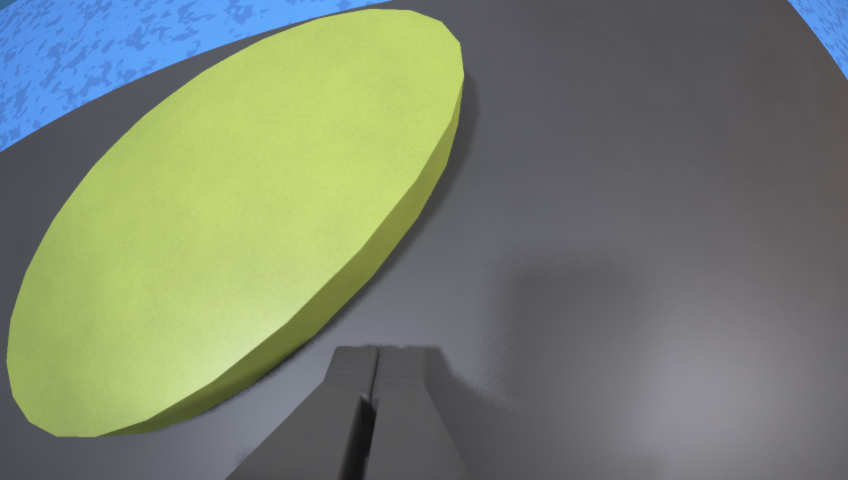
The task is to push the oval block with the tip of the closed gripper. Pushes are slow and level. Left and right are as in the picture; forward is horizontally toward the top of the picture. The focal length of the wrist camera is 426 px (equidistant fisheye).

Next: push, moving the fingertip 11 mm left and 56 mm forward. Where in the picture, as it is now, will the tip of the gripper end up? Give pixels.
(349, 170)

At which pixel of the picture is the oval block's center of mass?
(216, 217)

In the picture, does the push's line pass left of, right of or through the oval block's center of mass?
Right of it

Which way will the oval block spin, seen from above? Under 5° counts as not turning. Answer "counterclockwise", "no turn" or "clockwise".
counterclockwise
